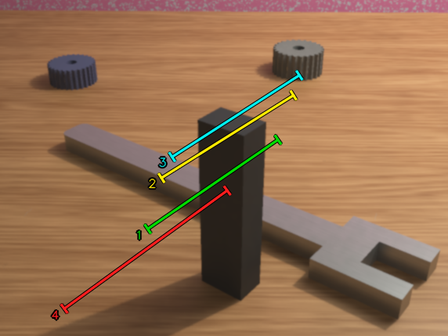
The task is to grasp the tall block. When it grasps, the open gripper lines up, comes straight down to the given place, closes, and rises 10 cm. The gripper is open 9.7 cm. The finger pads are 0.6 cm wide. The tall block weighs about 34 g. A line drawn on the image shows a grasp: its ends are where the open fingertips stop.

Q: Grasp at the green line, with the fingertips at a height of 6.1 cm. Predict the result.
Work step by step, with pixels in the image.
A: Open fingertips: (147, 228) and (277, 139)
Way in: clear.
The fingers overlap it by 3.0 cm from their tips.
Width at the pads: 1.6 cm
Once gripped, the pads press on it head-on.
Weight: about 34 g
Center of mass: (231, 208), 0.5 cm horizontally from the middle of where it's gripped
The pads can hold that.
Answer: It's held firmly, and lifts cleanly.
